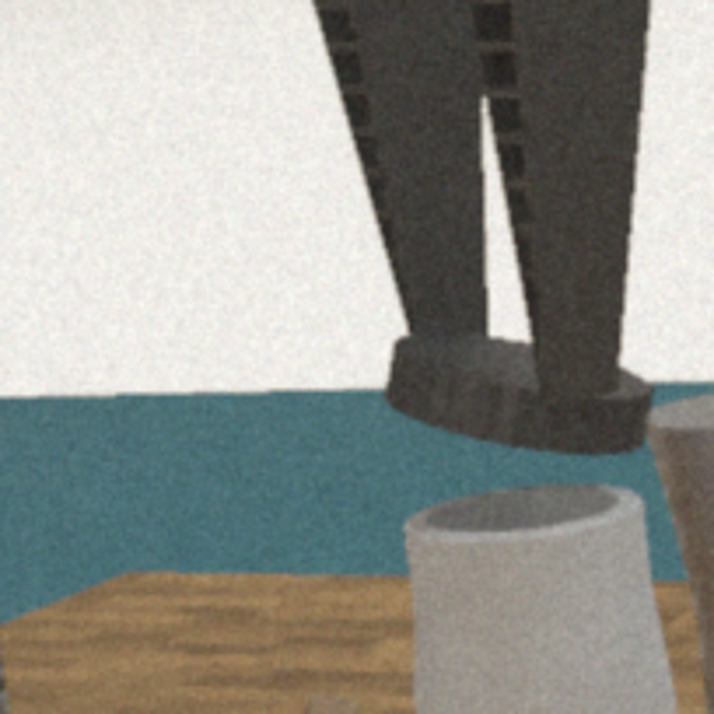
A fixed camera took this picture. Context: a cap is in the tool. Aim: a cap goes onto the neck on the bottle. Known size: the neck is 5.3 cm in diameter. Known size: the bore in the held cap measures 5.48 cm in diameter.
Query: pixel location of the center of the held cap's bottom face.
(513, 419)

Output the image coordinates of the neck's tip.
(522, 509)

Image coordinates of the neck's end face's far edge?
(520, 487)

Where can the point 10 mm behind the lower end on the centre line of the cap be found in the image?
(521, 376)

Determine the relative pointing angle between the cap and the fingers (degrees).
16.5

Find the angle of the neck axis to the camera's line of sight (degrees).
78.5

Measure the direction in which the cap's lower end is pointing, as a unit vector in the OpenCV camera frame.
[-0.18, 0.96, 0.21]

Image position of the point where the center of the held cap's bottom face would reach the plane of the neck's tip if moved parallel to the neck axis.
(522, 496)

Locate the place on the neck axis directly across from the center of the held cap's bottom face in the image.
(513, 430)

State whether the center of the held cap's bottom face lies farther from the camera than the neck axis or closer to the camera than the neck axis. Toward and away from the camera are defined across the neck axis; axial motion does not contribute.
Farther

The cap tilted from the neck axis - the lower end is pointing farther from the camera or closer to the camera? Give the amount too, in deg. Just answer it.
2.3° farther

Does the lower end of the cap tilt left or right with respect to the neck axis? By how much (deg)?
16.6° left

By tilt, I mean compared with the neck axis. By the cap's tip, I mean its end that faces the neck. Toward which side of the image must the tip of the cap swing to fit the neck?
Right
